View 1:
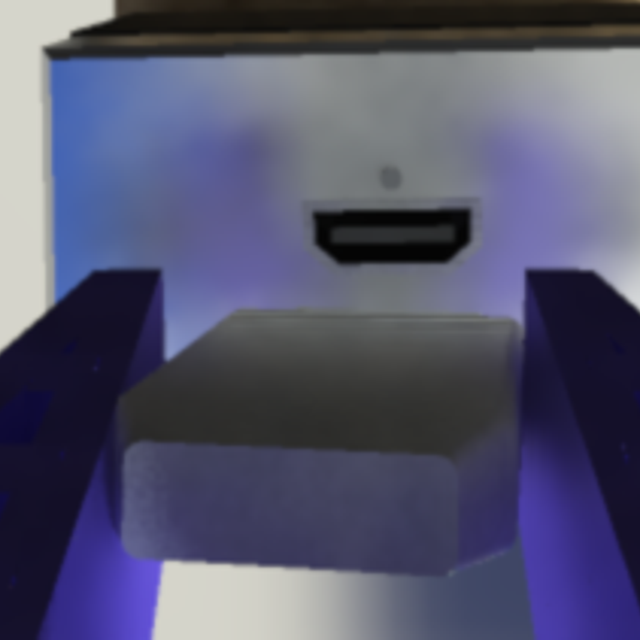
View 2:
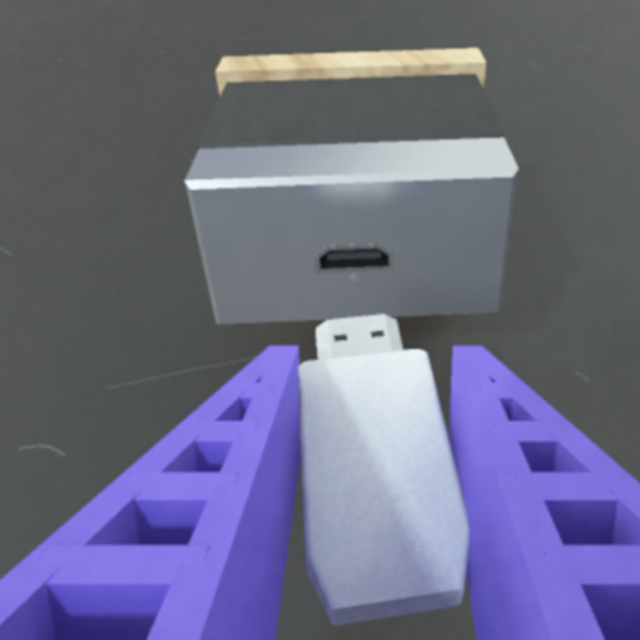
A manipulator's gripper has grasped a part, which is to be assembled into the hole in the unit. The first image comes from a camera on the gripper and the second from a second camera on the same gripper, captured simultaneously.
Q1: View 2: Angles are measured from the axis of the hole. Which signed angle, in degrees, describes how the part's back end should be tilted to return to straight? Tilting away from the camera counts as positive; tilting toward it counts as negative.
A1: -6°

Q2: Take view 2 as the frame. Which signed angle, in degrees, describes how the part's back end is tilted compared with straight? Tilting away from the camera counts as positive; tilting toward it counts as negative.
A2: +6°

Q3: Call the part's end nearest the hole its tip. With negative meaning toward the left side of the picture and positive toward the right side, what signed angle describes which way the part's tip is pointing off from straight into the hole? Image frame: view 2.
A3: -6°

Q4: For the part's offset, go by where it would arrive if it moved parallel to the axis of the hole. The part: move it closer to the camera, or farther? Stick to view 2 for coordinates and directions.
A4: Farther
